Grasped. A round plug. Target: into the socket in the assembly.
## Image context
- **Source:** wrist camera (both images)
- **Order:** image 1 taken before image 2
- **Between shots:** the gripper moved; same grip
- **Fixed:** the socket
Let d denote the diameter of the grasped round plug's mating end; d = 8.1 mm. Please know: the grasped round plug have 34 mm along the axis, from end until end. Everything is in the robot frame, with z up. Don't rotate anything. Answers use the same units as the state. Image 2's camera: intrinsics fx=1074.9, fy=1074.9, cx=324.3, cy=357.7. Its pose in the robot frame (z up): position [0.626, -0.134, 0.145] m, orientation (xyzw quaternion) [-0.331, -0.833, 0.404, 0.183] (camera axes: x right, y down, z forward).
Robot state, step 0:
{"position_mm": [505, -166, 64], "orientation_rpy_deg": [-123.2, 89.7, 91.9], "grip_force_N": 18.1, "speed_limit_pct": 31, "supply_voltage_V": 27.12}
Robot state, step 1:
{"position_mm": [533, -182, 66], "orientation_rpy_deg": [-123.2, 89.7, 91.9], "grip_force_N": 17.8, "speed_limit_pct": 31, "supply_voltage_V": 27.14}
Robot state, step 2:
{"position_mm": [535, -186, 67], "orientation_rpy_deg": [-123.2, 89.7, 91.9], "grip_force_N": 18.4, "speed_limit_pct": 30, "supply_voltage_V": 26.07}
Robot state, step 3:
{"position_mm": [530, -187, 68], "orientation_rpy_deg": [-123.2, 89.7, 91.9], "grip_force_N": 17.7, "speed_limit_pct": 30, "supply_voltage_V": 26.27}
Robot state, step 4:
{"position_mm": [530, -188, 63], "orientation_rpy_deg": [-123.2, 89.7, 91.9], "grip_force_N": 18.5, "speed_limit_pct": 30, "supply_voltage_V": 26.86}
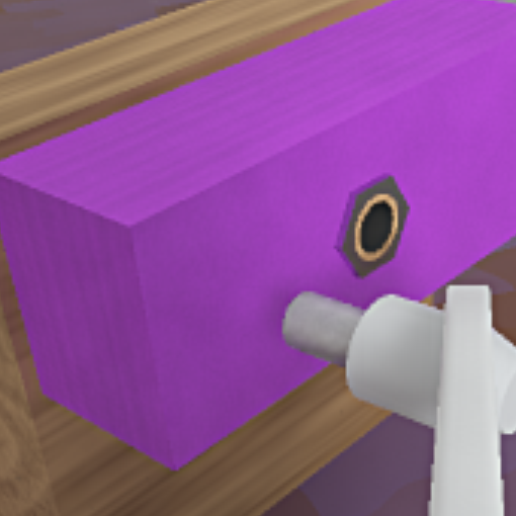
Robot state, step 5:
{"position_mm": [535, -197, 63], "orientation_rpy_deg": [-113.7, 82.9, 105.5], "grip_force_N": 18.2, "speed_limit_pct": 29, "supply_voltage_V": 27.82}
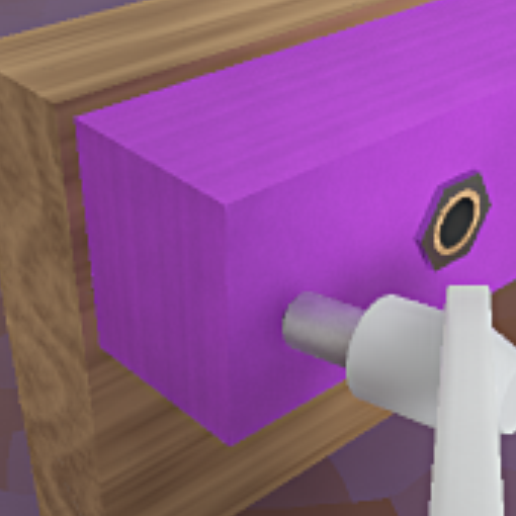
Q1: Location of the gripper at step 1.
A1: [533, -182, 66]

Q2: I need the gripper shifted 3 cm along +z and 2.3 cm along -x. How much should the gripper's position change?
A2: [-23, 0, 30]

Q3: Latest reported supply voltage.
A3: 27.82 V
